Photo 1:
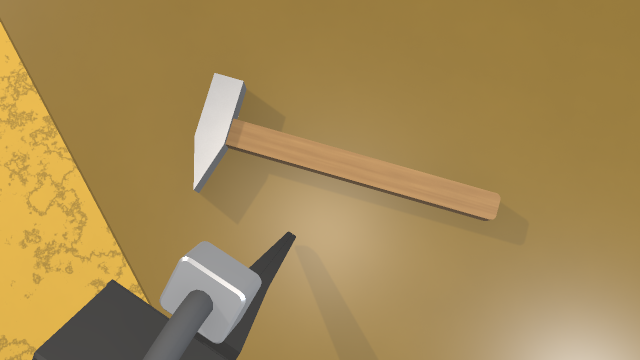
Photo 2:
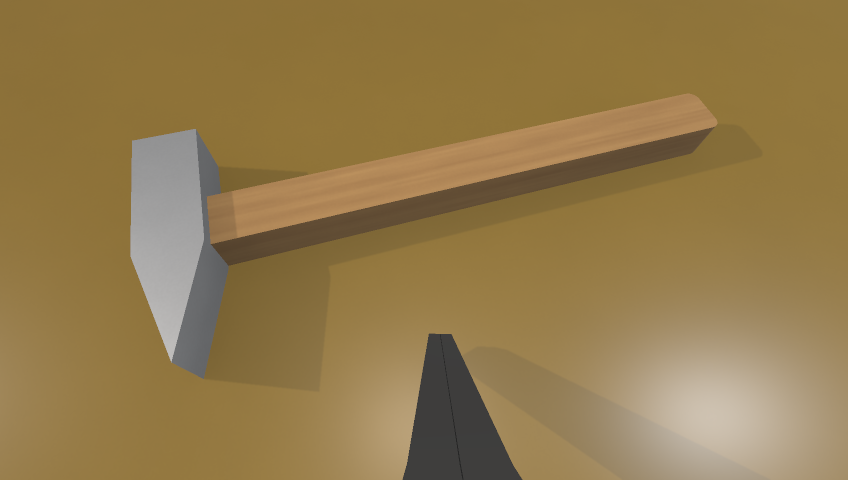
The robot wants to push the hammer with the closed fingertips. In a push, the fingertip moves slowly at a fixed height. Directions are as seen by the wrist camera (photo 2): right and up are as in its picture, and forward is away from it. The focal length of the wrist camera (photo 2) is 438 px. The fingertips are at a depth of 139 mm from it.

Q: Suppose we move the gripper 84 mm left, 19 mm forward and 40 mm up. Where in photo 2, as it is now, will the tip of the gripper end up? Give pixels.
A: (203, 221)

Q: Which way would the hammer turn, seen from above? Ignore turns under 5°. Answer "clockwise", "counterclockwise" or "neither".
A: neither

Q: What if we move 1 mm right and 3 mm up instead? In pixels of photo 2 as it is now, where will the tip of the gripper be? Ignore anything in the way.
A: (442, 334)

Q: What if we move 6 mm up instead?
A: (439, 325)

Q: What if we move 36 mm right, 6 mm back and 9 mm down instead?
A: (558, 377)

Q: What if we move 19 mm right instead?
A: (499, 343)
